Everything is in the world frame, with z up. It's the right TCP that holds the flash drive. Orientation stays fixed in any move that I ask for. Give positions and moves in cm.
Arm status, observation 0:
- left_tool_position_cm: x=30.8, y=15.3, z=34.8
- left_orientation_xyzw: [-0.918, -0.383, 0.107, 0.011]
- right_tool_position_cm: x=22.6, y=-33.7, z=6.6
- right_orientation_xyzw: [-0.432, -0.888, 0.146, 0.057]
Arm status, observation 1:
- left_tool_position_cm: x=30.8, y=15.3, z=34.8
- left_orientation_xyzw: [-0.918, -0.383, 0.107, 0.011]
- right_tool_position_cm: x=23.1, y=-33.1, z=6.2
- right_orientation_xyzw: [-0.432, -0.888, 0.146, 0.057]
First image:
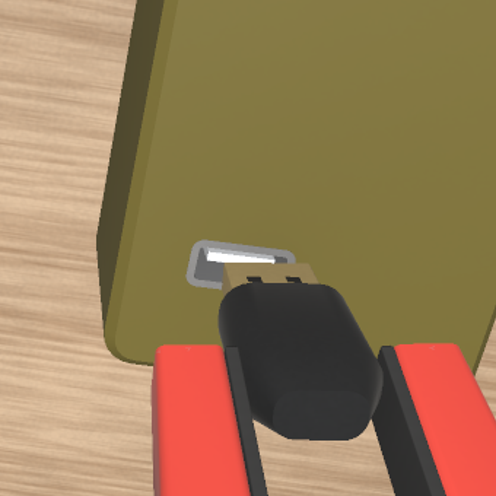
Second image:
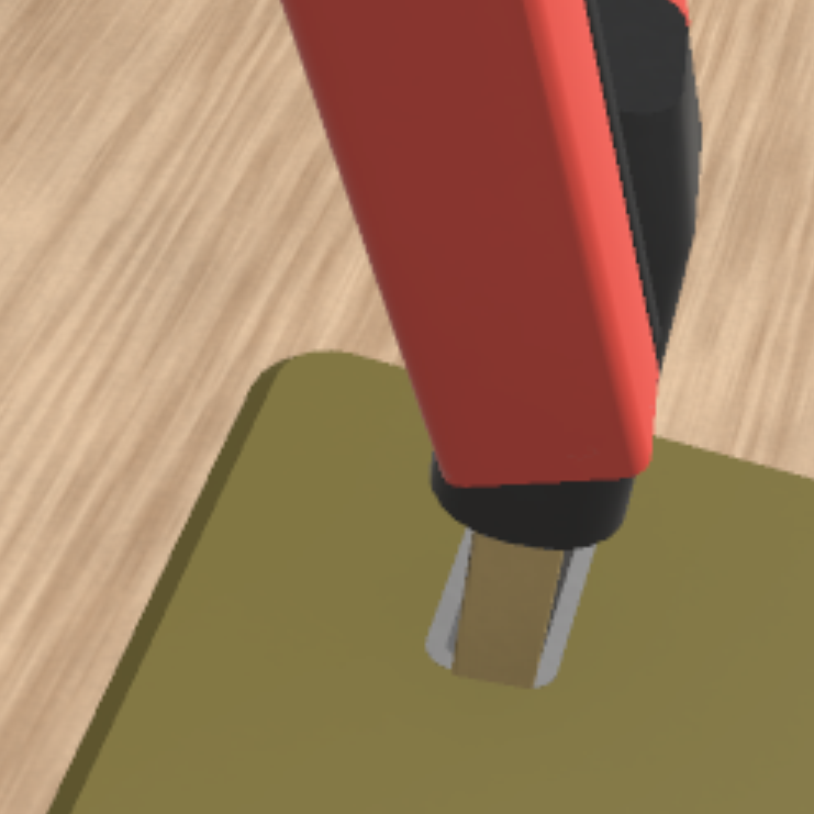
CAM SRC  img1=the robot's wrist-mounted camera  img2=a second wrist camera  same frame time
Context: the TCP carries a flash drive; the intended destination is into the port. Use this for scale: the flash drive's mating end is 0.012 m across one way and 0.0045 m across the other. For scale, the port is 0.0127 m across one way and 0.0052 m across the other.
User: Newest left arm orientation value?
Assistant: [-0.918, -0.383, 0.107, 0.011]
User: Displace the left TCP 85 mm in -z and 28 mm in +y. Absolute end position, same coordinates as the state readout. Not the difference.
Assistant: x=30.8, y=18.1, z=26.3
